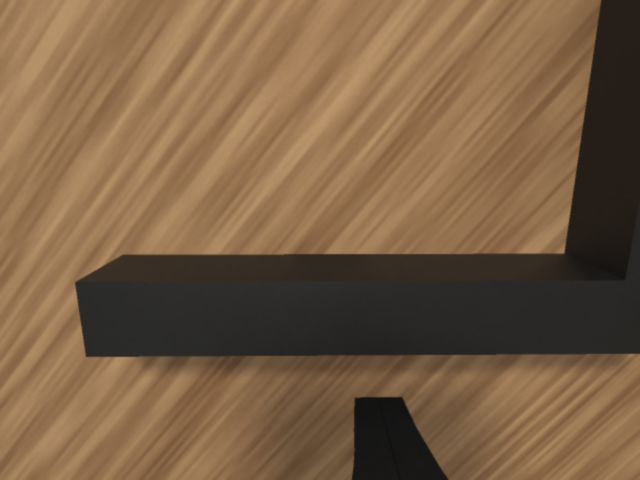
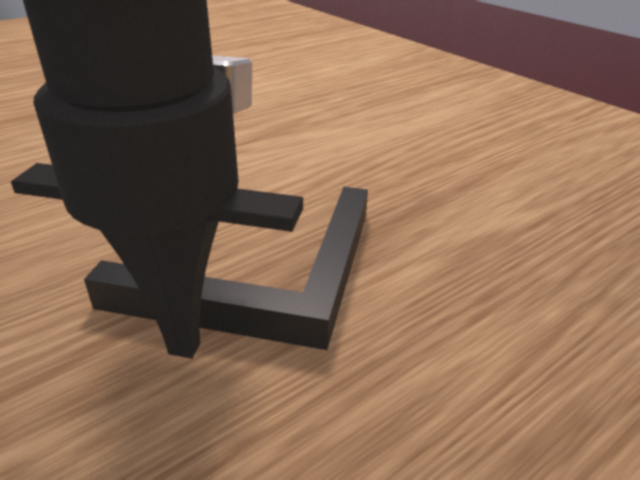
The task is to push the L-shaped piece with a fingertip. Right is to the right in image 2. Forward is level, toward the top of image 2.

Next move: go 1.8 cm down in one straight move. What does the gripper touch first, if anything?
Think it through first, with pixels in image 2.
Path of the gripper's tip: (184, 351) to (189, 376)
Height above the table: 0.8 cm to -1.0 cm
After 0.8 cm, a finger hits the table at (183, 368).
Answer: The table
